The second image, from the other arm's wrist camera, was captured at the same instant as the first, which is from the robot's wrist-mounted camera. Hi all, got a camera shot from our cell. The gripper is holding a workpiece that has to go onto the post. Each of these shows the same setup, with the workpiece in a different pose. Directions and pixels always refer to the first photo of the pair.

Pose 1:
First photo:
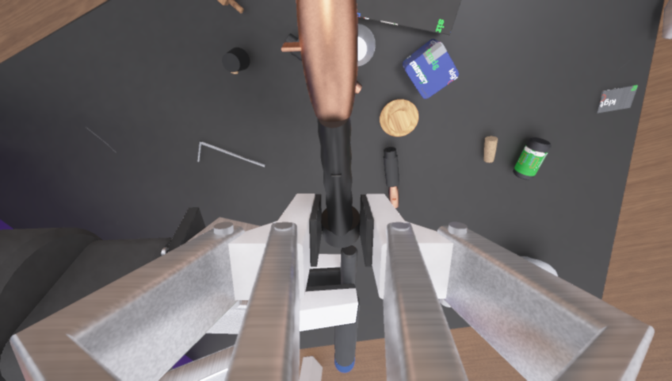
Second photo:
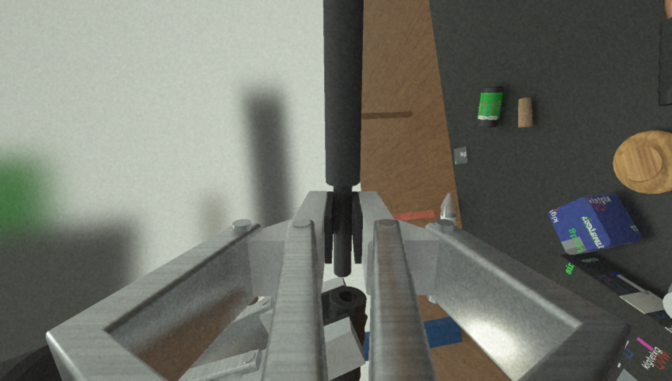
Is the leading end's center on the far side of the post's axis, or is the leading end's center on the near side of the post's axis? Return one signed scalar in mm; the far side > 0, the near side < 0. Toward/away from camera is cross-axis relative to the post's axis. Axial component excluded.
2
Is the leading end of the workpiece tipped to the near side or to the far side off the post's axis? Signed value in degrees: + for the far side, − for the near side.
5.2
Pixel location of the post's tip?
(349, 250)
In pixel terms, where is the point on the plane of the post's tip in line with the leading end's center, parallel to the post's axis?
(341, 246)

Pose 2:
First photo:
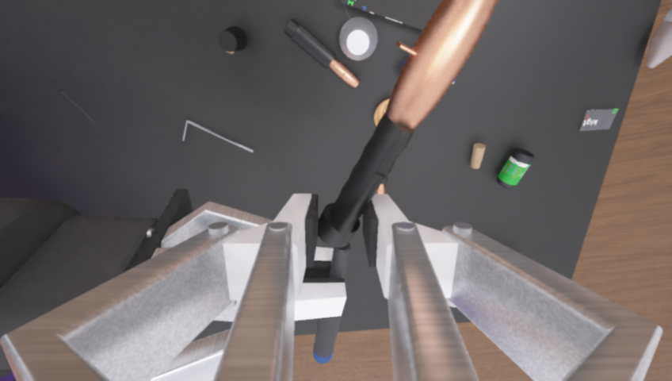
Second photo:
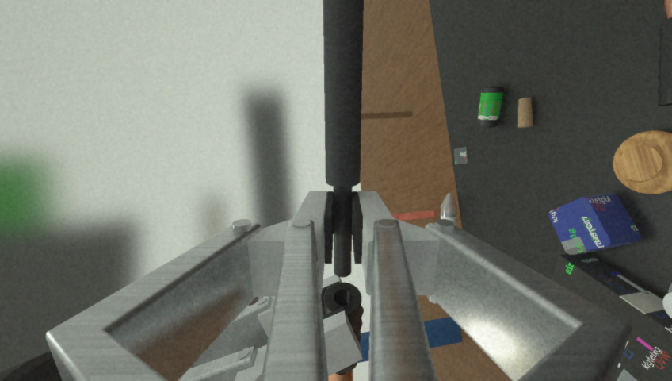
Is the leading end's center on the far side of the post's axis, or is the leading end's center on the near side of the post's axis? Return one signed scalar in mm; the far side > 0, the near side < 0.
-1
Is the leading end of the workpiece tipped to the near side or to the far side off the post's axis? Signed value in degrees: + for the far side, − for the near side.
-2.6
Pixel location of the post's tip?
(342, 244)
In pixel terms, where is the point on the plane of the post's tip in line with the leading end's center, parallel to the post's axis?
(331, 244)

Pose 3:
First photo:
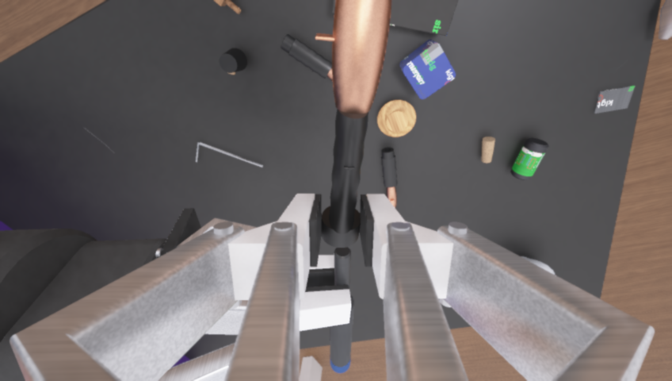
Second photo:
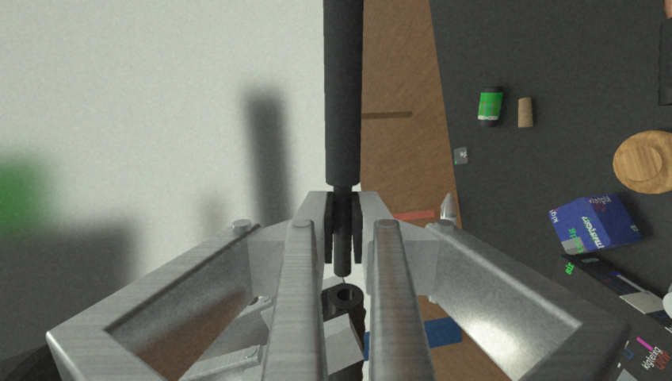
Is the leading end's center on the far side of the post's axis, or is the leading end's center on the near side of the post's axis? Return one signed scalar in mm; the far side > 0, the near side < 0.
1
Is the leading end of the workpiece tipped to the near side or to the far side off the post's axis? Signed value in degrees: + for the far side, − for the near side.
0.1
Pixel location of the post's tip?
(342, 251)
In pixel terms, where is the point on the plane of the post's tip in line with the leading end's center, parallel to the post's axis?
(339, 248)

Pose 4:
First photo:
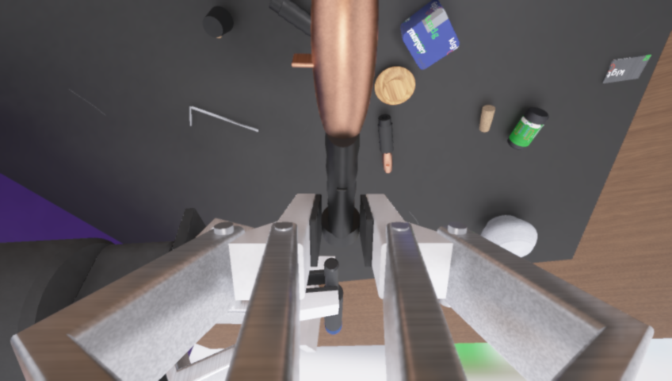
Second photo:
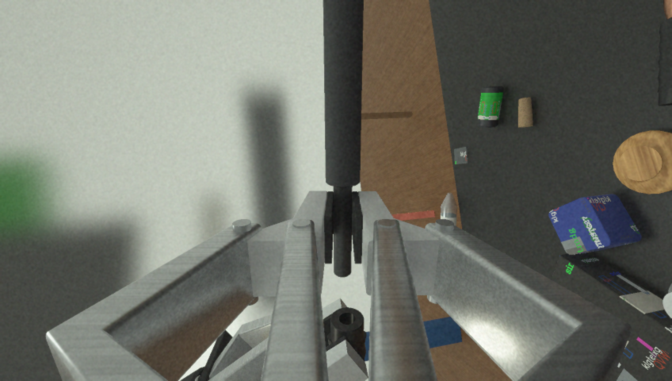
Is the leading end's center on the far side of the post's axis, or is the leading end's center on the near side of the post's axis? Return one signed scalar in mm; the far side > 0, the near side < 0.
3
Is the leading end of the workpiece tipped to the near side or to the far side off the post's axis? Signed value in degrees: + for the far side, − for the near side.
0.0
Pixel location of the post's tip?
(331, 263)
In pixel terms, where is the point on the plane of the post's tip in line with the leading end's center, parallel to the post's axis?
(339, 258)
